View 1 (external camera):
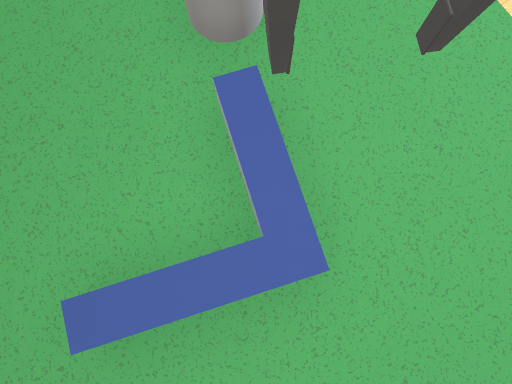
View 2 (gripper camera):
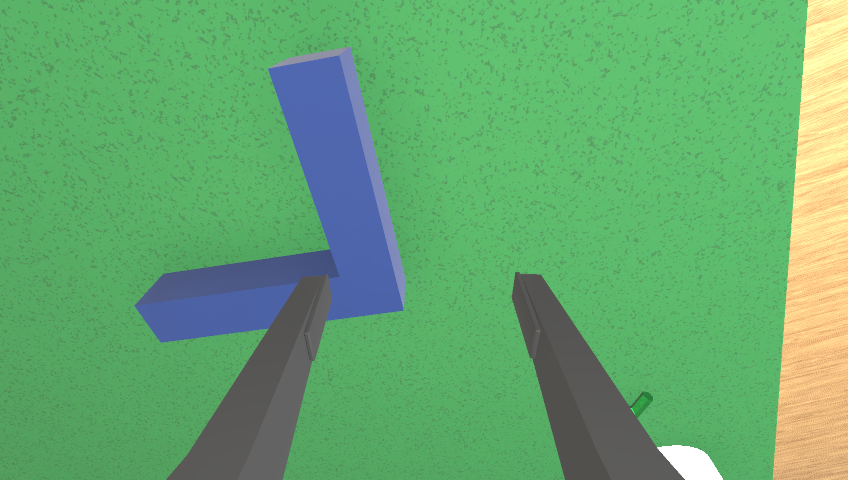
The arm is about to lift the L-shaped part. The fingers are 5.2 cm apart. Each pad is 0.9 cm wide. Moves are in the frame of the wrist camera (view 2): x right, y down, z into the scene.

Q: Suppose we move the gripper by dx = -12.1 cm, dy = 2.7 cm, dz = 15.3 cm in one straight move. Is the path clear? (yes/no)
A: no
